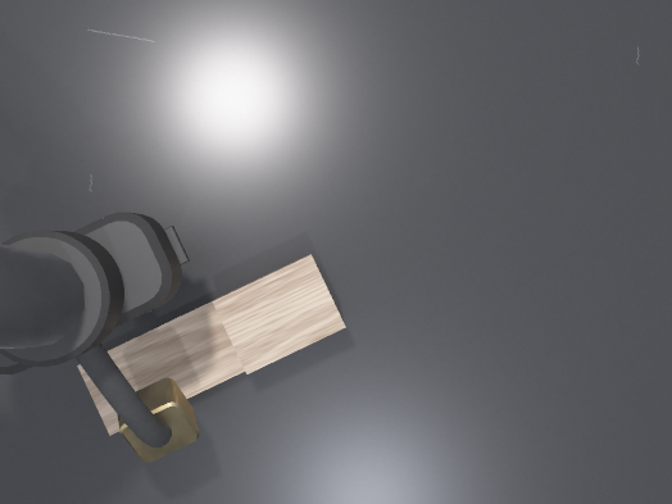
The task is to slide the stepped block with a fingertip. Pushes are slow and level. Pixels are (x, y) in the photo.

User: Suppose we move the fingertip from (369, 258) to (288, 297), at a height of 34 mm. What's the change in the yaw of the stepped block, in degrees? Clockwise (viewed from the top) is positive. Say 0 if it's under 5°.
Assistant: 0
